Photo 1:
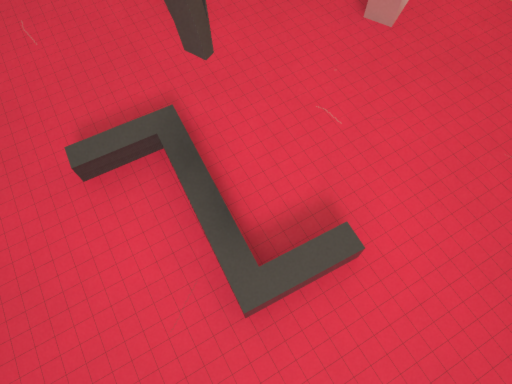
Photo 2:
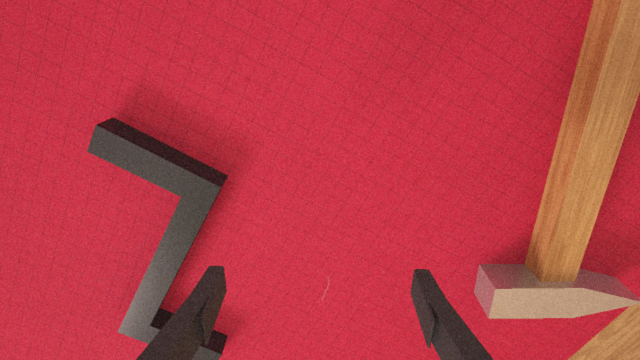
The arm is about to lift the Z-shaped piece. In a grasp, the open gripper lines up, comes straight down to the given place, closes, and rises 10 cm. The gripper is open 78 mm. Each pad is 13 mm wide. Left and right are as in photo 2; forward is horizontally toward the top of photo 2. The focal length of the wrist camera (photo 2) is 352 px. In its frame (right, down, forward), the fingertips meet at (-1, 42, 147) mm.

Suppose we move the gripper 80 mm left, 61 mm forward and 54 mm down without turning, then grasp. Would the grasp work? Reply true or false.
false
